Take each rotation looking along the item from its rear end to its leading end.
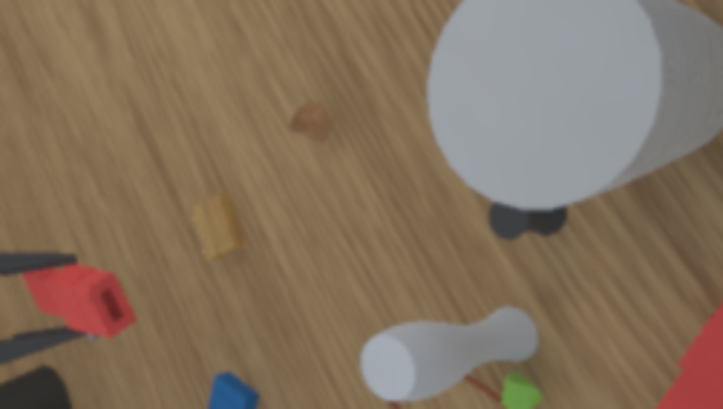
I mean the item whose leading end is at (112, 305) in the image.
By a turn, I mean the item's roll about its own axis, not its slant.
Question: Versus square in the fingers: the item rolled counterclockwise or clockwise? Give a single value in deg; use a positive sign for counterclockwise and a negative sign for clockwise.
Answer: -19
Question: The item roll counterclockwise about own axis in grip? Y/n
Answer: no
